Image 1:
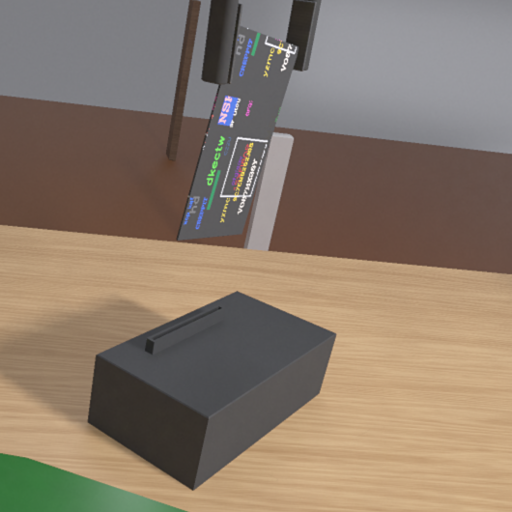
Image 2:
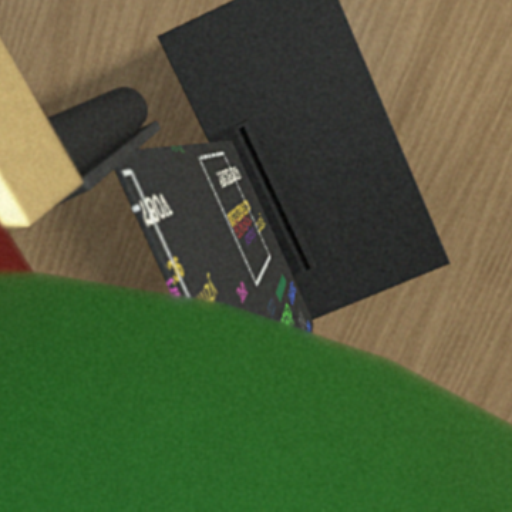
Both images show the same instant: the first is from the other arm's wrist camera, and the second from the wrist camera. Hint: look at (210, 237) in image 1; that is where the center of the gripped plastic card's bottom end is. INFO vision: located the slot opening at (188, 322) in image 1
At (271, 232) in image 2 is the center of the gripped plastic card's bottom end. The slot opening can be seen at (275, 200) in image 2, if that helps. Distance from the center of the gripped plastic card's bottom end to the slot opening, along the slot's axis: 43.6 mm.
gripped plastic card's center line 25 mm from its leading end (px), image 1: (226, 182)
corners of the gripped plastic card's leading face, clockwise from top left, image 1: (177, 239), (238, 233), (240, 234), (179, 240)
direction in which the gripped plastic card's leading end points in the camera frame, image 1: [-0.23, 0.91, 0.34]
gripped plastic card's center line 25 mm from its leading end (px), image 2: (260, 251)
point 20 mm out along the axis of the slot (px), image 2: (272, 217)
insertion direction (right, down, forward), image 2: [0.02, -0.21, 0.98]
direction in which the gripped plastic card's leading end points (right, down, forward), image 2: [0.05, -0.07, 1.00]
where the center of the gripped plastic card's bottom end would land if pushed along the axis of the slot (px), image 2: (279, 193)
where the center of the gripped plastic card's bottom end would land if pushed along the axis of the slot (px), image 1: (194, 323)
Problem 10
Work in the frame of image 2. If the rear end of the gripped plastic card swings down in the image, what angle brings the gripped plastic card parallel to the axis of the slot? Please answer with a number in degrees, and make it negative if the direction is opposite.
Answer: 8
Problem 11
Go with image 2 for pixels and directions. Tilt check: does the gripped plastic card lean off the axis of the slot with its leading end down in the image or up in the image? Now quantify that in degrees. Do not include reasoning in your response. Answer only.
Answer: 8 degrees down
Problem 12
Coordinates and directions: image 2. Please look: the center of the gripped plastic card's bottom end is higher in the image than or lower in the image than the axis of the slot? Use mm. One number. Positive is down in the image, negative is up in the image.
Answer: -2.5
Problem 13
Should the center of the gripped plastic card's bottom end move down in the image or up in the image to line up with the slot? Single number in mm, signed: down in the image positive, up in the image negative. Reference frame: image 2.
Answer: 2.5
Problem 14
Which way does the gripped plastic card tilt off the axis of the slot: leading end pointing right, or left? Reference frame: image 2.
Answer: right
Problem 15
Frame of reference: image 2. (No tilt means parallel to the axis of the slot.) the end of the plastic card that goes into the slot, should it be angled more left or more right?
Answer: left
